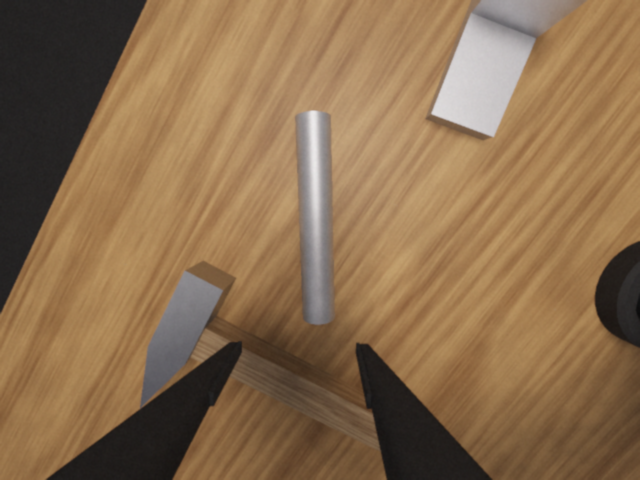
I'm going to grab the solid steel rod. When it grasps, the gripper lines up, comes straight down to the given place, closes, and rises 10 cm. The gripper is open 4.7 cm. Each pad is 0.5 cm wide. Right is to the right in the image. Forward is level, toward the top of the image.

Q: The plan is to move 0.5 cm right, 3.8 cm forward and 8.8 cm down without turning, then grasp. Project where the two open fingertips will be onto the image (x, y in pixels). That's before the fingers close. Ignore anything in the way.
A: [283, 229] and [349, 229]

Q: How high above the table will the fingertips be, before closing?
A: 2.2 cm

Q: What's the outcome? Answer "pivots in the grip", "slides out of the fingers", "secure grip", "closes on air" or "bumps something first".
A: slides out of the fingers

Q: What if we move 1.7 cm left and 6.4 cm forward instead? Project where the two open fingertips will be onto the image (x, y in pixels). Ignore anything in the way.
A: [188, 189] and [313, 190]

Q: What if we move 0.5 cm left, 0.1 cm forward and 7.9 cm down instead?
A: [268, 284] and [335, 284]

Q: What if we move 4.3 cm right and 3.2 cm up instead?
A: [355, 406] and [516, 408]

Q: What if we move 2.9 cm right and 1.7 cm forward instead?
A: [313, 308] and [430, 310]
